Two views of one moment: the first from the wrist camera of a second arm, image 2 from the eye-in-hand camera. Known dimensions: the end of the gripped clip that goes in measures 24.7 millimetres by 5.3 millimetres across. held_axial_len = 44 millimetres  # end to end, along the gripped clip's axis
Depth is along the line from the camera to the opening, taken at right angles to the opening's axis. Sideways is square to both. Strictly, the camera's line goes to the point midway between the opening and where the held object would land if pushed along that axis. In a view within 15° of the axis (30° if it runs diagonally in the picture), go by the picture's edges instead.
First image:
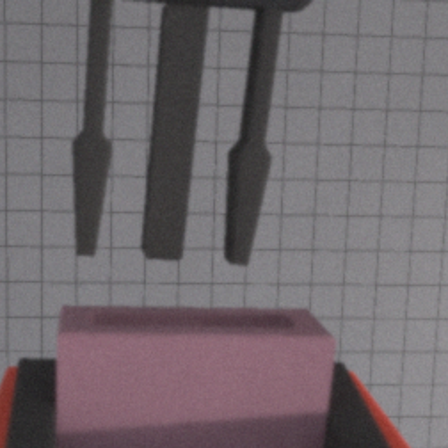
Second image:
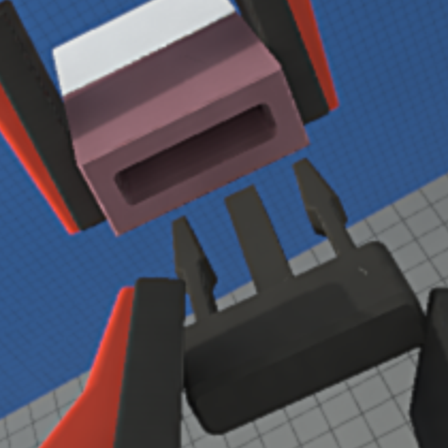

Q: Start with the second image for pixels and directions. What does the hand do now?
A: Swing the gripped clip's rear end 3° right, pivoting on its leading end. Move the gripped clip 3.2 mm left and 7.7 mm closer to the camera. Then push it straight in.
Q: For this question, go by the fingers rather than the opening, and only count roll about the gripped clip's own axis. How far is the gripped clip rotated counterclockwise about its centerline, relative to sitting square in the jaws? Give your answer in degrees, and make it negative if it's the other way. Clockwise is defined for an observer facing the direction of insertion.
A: 27
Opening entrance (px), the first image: [190, 319]
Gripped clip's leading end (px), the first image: [160, 256]
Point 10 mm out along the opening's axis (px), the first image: [195, 239]
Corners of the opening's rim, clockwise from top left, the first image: [88, 312], [287, 315], [298, 328], [88, 325]
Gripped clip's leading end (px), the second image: [244, 203]
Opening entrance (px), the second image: [196, 155]
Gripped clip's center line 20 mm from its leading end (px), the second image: [270, 268]
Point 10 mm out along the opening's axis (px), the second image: [209, 181]
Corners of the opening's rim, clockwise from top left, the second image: [111, 175], [266, 100], [280, 135], [128, 207]
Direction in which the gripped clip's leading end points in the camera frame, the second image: [-0.14, -0.56, 0.82]
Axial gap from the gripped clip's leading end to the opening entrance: 6.4 mm
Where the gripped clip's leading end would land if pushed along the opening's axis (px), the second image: [235, 186]
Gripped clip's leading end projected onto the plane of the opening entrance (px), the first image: [158, 304]
